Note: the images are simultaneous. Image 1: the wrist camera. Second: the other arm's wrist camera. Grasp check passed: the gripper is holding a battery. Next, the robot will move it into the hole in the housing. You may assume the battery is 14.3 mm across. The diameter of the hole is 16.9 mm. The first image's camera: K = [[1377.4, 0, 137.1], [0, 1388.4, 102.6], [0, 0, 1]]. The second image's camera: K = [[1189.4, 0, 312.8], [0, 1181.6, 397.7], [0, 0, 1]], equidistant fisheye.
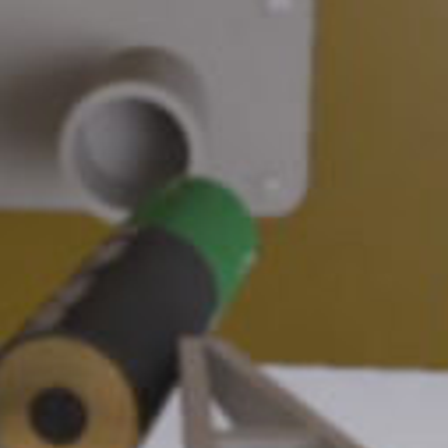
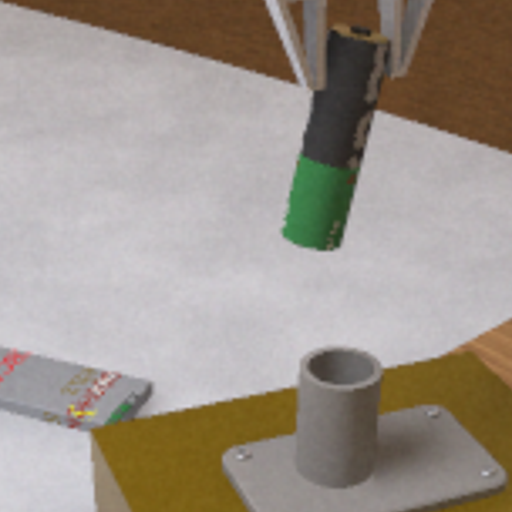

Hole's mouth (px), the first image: [131, 154]
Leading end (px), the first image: [195, 235]
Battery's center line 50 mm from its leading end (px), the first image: [60, 413]
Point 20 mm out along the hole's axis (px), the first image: [120, 193]
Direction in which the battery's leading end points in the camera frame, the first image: [0.26, -0.20, 0.95]
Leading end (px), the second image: [310, 239]
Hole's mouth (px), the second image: [340, 367]
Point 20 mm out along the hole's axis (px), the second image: [345, 297]
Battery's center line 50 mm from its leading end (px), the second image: [360, 33]
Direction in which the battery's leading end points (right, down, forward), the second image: [-0.22, 0.86, 0.46]
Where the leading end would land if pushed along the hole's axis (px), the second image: [304, 374]
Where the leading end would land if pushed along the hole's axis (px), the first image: [202, 155]
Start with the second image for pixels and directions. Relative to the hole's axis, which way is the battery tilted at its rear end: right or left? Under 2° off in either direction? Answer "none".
Right
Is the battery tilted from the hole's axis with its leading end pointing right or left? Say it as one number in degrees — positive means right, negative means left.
-10
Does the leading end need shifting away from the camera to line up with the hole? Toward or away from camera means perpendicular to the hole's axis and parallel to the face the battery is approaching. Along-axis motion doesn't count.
Yes
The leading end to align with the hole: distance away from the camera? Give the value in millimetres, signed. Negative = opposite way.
4.6
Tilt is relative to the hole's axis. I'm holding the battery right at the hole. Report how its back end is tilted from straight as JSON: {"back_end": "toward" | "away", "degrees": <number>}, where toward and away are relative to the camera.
{"back_end": "away", "degrees": 5}
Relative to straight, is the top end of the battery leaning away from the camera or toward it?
It leans 5 degrees away from the camera.
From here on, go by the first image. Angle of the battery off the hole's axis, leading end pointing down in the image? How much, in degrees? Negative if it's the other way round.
0
